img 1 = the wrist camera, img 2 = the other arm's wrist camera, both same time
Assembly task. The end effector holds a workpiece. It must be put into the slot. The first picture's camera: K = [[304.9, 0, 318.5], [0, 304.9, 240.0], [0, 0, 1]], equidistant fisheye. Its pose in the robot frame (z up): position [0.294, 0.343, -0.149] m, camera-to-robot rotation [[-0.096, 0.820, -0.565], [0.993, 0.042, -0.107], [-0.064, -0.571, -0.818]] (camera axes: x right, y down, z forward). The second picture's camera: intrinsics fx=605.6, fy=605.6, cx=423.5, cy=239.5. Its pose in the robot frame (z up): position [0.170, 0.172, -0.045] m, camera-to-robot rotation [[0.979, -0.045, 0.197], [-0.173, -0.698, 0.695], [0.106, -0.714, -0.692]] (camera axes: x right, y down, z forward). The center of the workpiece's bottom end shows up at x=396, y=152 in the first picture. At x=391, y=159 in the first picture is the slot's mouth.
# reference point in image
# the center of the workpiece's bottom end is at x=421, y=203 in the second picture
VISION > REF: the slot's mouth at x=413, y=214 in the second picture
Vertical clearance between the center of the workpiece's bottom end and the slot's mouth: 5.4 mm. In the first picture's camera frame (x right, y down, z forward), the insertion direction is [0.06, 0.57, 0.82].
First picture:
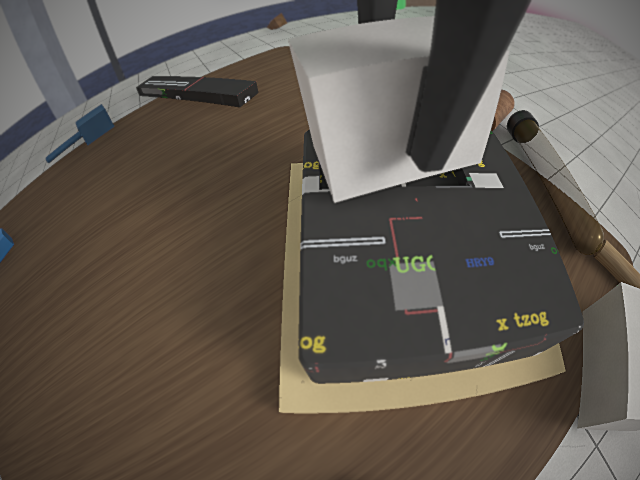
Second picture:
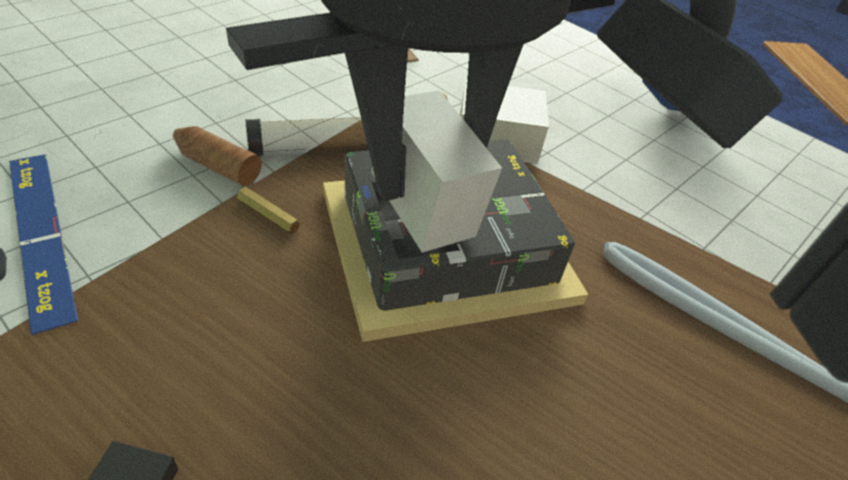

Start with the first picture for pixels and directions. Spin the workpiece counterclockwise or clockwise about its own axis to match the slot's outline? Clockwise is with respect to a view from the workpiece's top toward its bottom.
clockwise
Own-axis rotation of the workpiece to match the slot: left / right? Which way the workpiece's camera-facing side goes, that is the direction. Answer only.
left
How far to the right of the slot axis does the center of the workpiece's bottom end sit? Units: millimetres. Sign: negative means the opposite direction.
1.3
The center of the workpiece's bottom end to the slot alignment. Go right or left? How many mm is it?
left, 1.3 mm
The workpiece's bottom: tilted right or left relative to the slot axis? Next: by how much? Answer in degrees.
right, 4 degrees
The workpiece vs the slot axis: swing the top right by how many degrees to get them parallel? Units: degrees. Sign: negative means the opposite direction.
4
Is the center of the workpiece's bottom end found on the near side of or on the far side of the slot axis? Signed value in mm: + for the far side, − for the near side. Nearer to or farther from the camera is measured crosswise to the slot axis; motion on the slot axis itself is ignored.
-2.9
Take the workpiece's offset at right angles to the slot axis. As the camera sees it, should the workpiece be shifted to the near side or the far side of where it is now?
the far side
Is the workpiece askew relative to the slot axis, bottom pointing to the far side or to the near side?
far side
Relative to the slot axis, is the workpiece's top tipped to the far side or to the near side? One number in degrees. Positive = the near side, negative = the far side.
5
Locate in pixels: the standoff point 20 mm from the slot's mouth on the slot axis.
x=397, y=106
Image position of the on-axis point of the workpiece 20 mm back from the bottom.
x=397, y=97
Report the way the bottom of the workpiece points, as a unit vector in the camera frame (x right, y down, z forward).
[0.16, 0.51, 0.84]
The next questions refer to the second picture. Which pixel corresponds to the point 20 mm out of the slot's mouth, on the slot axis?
x=418, y=177
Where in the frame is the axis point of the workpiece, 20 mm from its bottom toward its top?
x=431, y=167
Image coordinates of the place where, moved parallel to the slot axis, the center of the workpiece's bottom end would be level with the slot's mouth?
x=420, y=213
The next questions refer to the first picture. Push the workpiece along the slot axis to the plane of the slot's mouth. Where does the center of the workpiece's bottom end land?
x=394, y=165
